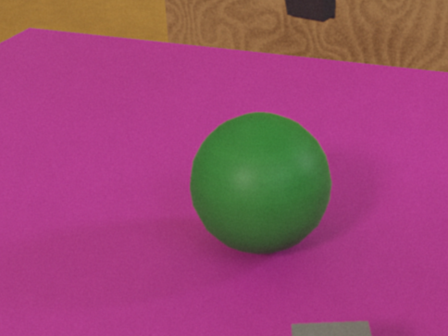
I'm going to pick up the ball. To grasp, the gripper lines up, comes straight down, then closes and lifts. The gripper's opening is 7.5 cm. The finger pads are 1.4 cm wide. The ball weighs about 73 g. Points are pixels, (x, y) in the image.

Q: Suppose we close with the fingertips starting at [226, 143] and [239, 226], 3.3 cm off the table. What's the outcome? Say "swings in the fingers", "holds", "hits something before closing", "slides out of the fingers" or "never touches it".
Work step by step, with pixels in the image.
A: Way in: clear.
The fingers overlap it by 2.7 cm from their tips.
Width at the pads: 5.9 cm
Once gripped, the pads press on it about 15° from head-on.
Weight: about 73 g
Center of mass: [260, 183], 1.3 cm horizontally from the middle of where it's gripped
The pads can hold that.
Answer: holds
